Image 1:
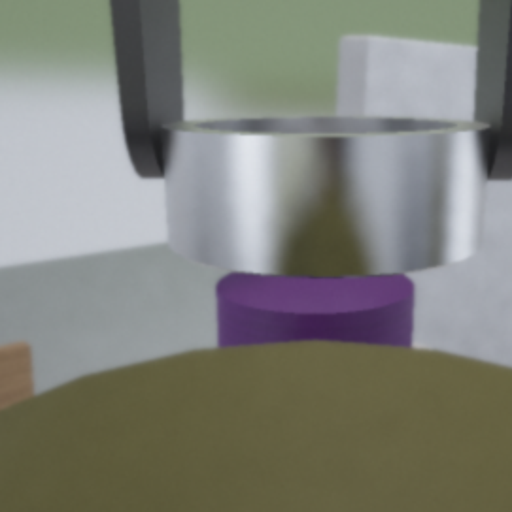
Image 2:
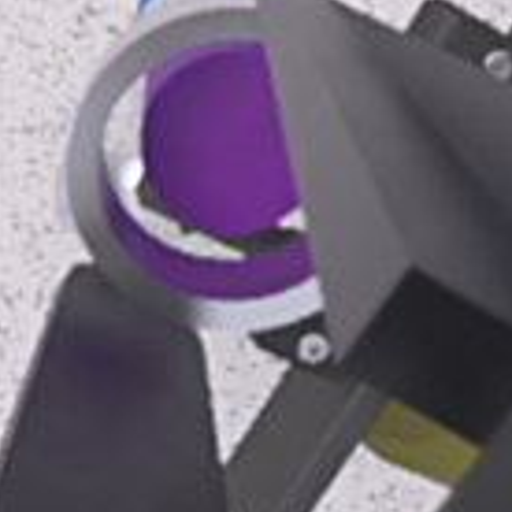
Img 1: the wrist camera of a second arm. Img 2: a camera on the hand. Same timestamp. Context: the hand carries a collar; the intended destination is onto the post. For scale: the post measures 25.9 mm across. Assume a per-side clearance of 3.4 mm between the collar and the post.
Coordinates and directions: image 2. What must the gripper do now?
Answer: It's lined up and straight, so push it straight on.
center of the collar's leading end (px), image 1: x=325, y=238
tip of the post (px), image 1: x=315, y=283
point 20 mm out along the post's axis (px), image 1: x=315, y=127
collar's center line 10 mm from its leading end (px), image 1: x=325, y=161
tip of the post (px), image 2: x=233, y=144
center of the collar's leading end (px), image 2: x=229, y=141
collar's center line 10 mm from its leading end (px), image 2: x=233, y=163
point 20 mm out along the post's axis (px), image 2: x=242, y=190
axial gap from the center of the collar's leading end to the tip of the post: 6 mm
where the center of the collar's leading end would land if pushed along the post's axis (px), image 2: x=227, y=129
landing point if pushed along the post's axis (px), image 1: x=325, y=279
